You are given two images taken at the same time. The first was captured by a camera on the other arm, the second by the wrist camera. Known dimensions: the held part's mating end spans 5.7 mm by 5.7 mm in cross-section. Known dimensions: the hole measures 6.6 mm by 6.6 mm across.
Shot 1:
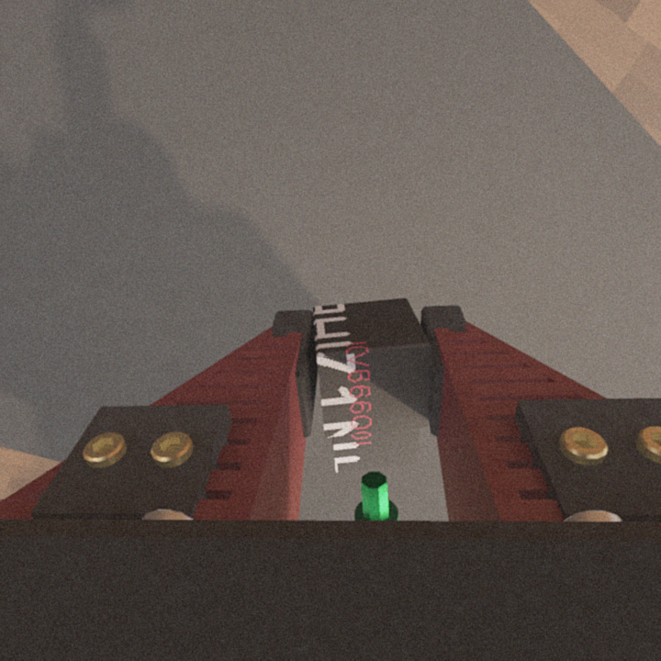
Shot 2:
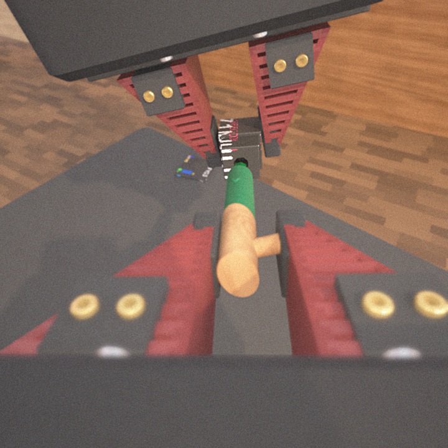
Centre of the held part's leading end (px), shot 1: (373, 479)
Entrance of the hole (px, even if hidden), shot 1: (371, 441)
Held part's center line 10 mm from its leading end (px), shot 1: (376, 514)
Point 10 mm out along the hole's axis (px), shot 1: (372, 474)
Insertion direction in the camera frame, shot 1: [-0.07, -0.88, -0.48]
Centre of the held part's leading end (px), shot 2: (240, 168)
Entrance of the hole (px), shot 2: (241, 164)
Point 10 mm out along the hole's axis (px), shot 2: (240, 175)
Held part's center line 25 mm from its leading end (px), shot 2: (239, 195)
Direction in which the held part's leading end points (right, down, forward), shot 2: [0.05, -0.55, 0.84]
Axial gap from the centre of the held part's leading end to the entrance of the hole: 9 mm
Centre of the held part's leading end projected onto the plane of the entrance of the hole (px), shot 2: (240, 158)
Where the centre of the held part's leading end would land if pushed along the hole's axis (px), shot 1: (372, 450)
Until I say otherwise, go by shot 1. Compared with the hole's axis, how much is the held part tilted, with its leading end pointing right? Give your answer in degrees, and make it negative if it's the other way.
-1
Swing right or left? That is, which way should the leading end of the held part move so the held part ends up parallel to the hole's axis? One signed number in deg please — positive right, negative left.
1
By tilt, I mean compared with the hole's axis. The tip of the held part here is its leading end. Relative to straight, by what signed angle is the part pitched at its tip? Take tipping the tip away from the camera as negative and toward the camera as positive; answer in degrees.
-7°
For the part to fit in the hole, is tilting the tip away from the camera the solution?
No
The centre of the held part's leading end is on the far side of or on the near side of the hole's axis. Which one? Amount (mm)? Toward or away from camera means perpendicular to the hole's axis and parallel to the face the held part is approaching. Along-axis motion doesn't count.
3 mm to the near side
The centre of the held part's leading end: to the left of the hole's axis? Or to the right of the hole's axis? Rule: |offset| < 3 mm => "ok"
ok
